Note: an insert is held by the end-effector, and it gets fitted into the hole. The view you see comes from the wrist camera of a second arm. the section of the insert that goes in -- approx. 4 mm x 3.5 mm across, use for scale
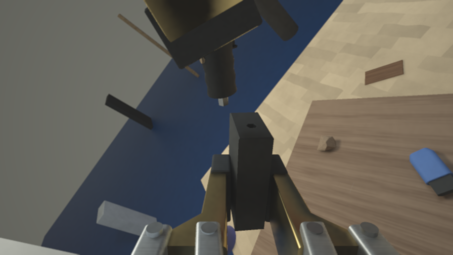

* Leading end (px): (223, 103)
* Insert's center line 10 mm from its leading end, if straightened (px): (224, 77)
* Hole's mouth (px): (251, 125)
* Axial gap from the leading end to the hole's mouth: 10.9 mm
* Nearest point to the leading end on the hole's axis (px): (253, 100)
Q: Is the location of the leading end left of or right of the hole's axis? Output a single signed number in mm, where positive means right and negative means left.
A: -11.4
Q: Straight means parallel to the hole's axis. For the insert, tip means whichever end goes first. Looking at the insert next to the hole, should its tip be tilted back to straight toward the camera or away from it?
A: Its tip should be tilted back toward the camera.
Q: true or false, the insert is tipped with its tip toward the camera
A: false
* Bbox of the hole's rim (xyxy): [246, 123, 256, 127]
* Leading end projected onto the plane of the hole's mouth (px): (223, 129)
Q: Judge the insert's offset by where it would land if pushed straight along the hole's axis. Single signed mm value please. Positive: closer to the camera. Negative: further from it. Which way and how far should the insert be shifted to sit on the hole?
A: -4.6
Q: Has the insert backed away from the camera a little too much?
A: No
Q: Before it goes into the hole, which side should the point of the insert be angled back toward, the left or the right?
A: It should be angled back toward the left.
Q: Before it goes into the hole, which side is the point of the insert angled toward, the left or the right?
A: It's angled toward the right.
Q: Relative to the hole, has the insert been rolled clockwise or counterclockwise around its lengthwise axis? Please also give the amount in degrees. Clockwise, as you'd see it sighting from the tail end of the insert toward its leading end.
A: Can't tell exactly from this view: probably between 7 degrees counterclockwise and 51 degrees counterclockwise. A closer look or another angle would help.
